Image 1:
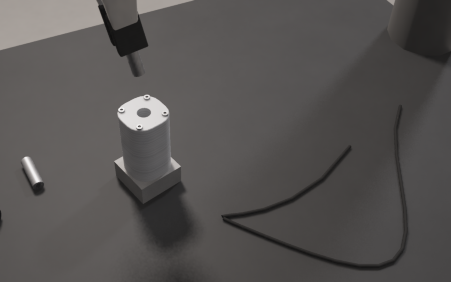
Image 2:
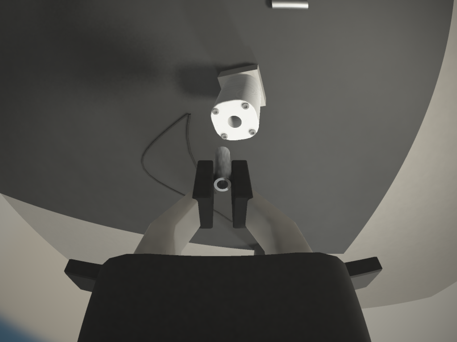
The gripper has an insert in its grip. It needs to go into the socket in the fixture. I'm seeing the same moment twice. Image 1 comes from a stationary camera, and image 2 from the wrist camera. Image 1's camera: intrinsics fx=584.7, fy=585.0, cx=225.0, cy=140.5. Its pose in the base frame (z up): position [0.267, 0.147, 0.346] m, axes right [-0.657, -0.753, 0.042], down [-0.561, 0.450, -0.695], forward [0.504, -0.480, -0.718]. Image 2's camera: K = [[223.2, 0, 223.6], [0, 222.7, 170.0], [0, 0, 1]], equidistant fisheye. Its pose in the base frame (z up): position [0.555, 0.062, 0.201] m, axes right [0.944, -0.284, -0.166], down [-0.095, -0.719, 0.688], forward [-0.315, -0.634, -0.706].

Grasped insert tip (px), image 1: (138, 73)
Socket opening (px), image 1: (143, 112)
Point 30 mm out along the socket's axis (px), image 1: (141, 78)
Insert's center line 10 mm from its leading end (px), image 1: (134, 60)
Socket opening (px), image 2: (234, 121)
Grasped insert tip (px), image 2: (222, 153)
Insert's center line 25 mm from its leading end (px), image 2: (222, 179)
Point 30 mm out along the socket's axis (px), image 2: (227, 148)
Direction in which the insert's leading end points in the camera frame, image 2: [-0.01, -0.57, 0.82]
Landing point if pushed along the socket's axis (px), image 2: (231, 119)
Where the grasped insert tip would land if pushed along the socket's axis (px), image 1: (142, 115)

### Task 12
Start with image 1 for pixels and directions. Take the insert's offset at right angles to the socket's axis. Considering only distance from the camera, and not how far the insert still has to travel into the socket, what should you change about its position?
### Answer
Move it farther from the camera

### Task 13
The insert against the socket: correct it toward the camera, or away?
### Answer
away
